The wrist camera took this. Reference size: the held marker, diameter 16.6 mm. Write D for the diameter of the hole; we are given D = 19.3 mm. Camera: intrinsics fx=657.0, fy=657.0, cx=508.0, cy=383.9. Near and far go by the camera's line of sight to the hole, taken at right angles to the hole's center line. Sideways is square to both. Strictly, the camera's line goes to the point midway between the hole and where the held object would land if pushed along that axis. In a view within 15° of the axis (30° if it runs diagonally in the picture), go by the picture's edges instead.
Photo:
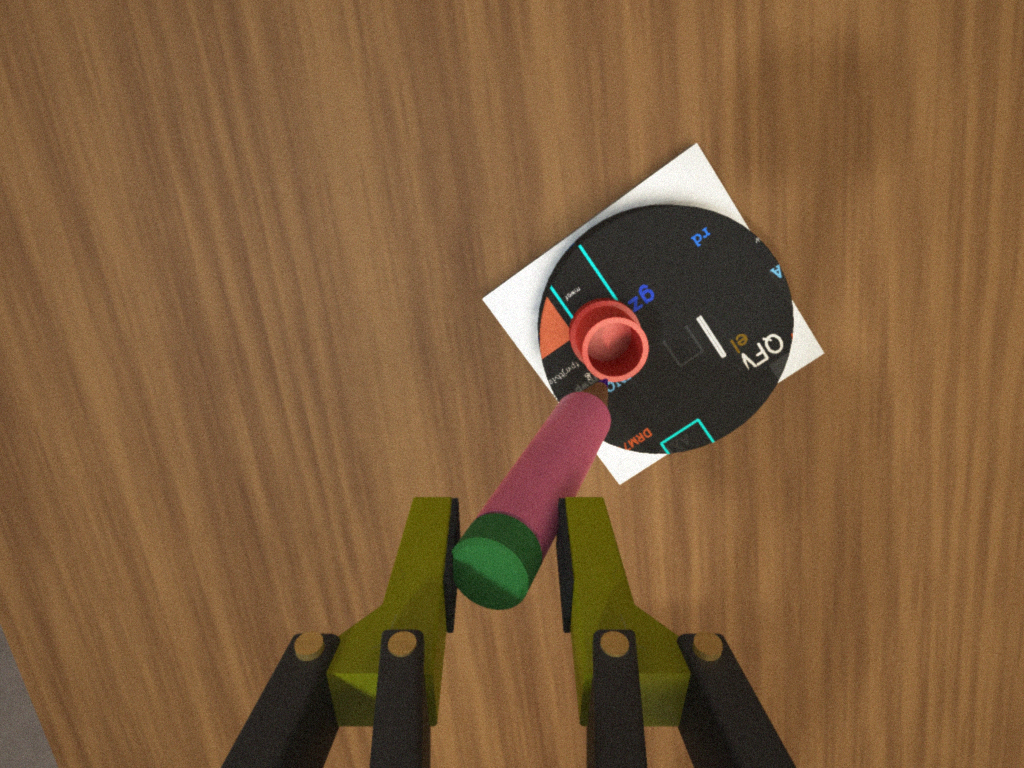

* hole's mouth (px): (615, 350)
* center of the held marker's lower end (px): (605, 380)
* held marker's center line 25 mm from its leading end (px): (587, 410)
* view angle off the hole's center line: 16.2°
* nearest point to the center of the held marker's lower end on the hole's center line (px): (621, 359)
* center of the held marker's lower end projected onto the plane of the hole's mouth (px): (600, 369)
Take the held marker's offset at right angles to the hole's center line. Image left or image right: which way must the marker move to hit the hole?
Image right
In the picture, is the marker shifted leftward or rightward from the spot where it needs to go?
It's shifted leftward.
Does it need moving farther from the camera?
No.
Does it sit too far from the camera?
Yes.
